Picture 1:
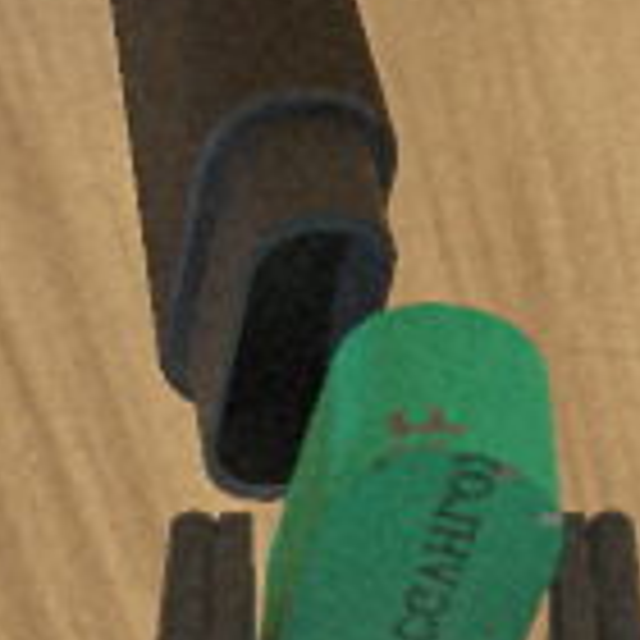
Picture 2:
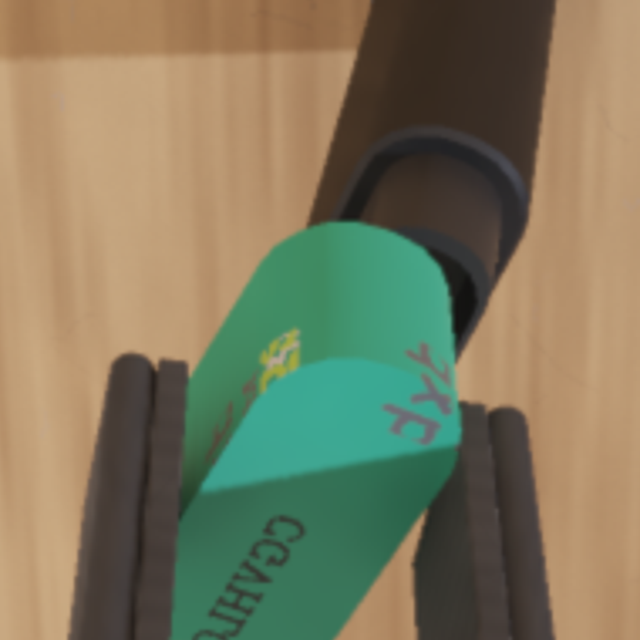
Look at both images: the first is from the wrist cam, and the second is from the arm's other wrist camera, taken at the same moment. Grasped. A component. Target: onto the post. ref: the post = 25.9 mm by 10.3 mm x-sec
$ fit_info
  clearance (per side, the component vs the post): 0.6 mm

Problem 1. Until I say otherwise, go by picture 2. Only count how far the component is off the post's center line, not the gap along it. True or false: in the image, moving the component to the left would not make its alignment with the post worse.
False
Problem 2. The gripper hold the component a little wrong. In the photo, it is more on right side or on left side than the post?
Left side
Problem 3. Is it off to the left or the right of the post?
left
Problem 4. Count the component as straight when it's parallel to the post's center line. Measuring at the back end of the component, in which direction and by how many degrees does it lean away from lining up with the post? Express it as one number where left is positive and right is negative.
-11°
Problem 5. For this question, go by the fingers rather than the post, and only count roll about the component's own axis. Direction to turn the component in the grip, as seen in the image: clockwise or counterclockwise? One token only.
counterclockwise
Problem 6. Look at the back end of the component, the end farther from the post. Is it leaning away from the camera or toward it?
Away
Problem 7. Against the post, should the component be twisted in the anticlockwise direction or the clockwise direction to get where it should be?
anticlockwise
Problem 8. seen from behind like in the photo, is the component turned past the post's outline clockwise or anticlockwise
clockwise
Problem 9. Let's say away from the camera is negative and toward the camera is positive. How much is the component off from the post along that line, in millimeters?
+3 mm
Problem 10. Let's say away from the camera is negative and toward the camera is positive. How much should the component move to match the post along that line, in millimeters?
-3 mm
